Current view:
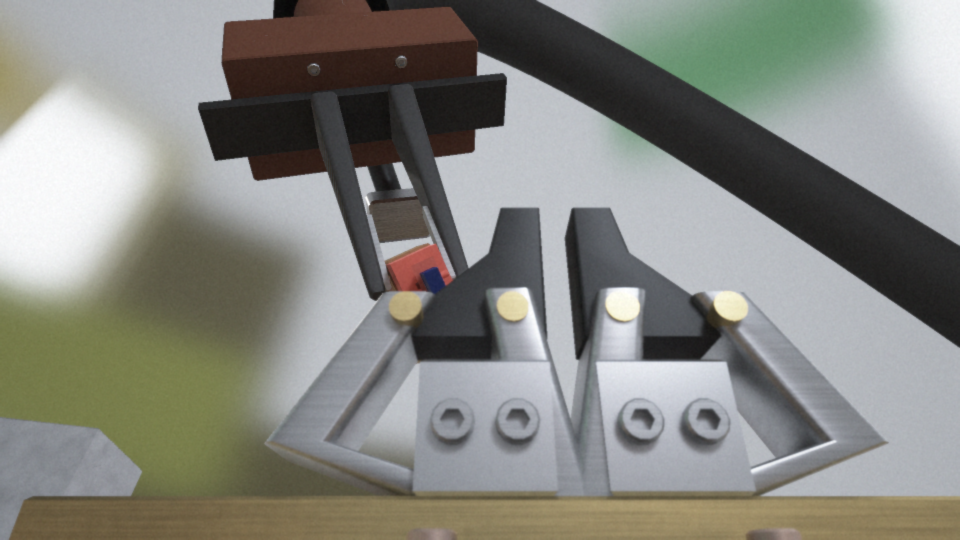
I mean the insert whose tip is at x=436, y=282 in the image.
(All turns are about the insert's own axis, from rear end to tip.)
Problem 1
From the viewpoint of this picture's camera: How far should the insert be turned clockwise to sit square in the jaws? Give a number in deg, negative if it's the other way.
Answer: 15
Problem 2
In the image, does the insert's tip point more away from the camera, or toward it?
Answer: toward
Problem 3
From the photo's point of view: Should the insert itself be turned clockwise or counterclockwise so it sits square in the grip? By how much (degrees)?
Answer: clockwise, 15°
